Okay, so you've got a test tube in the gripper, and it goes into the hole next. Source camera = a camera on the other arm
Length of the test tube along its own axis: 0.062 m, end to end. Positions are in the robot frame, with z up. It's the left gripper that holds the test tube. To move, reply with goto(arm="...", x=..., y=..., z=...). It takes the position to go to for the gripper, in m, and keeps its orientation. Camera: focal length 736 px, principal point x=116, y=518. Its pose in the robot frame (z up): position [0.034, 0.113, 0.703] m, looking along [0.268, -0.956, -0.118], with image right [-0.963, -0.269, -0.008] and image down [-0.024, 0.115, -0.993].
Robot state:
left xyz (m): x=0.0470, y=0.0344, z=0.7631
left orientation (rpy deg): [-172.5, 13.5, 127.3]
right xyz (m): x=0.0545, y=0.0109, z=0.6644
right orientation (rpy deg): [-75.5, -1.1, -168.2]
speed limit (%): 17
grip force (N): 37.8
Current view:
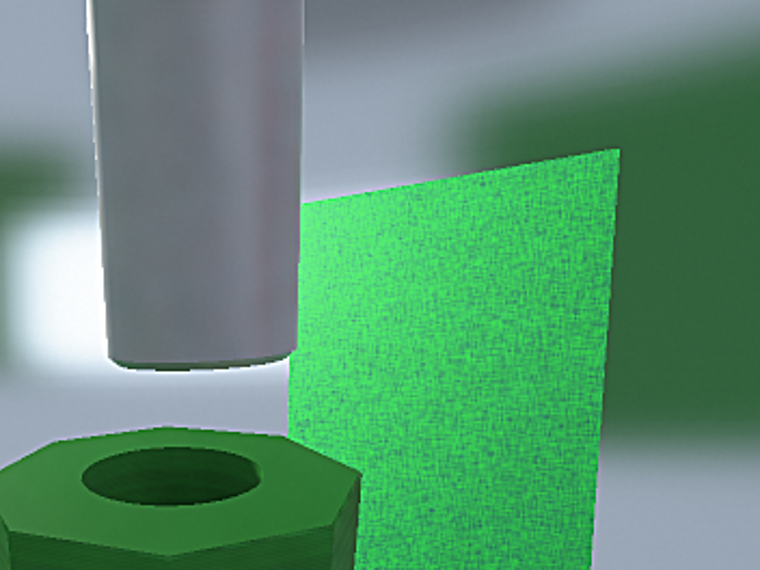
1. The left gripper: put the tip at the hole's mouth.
goto(arm="left", x=0.0521, y=0.0269, z=0.7491)
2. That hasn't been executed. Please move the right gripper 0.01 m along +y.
goto(arm="right", x=0.0545, y=0.0209, z=0.6644)
